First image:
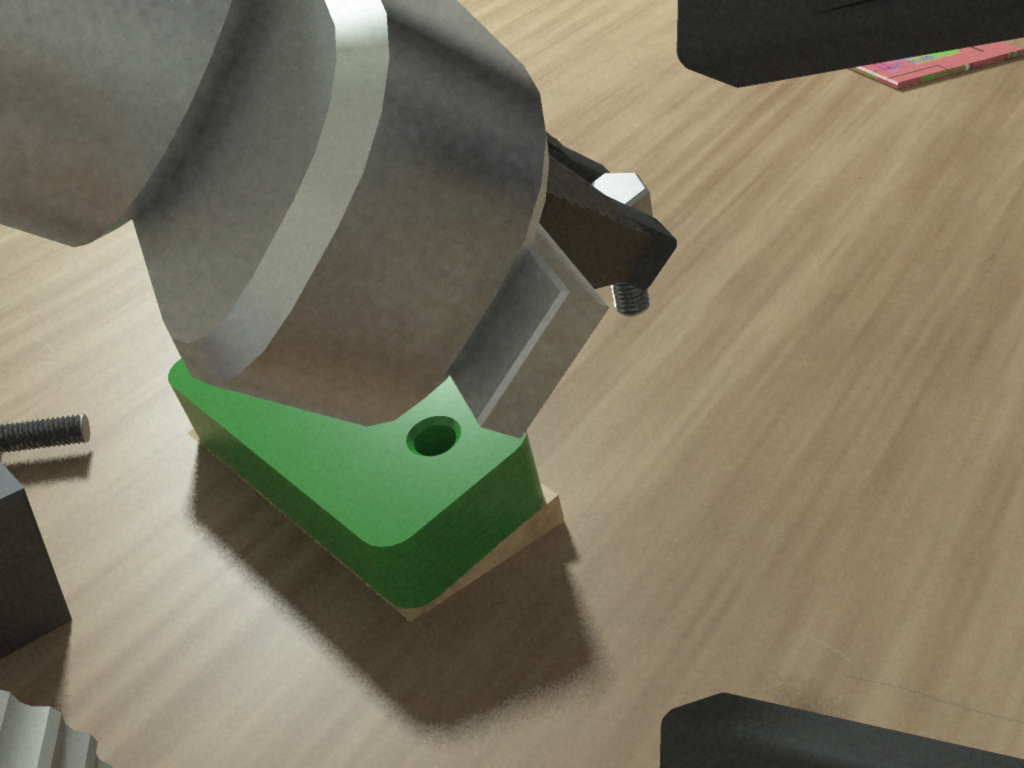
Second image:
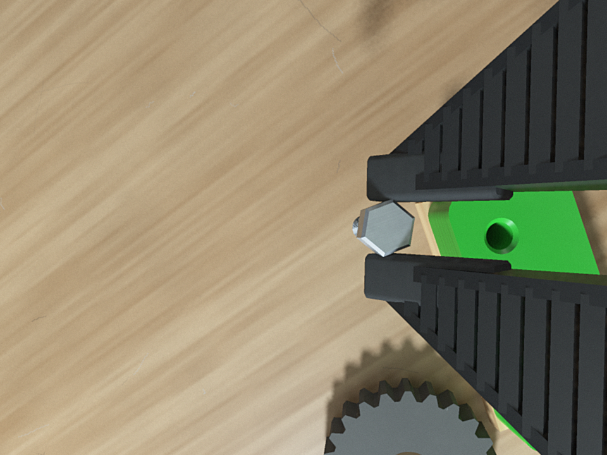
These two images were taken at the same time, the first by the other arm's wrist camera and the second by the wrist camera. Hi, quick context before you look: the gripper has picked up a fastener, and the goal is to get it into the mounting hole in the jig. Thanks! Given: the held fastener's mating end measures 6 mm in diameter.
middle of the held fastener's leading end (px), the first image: (632, 305)
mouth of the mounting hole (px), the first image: (433, 435)
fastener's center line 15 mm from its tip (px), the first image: (621, 233)
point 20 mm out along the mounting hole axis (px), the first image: (403, 348)
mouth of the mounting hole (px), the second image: (501, 236)
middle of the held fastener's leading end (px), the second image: (364, 227)
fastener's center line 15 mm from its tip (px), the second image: (378, 227)
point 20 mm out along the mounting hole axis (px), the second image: (546, 238)
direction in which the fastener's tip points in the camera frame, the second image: [-0.05, 0.00, 1.00]
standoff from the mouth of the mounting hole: 10.6 mm
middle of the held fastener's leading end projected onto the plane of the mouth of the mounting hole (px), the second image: (356, 227)
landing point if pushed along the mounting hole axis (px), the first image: (640, 352)
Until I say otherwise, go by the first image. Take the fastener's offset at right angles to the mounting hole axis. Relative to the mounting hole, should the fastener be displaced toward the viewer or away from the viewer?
Toward the viewer
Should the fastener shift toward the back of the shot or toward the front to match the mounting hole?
Toward the front
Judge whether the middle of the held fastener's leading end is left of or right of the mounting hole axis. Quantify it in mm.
right, 37.8 mm
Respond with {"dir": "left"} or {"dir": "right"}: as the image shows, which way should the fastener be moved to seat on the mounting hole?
{"dir": "left"}
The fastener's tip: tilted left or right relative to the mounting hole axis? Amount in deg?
left, 0.3°
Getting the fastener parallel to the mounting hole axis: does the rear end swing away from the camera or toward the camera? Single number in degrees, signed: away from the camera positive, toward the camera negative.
0.2
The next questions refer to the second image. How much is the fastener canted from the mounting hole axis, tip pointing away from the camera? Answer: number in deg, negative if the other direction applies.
0.3
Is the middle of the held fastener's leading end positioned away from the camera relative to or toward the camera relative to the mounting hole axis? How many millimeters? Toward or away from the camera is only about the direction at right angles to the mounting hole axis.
toward, 38.7 mm
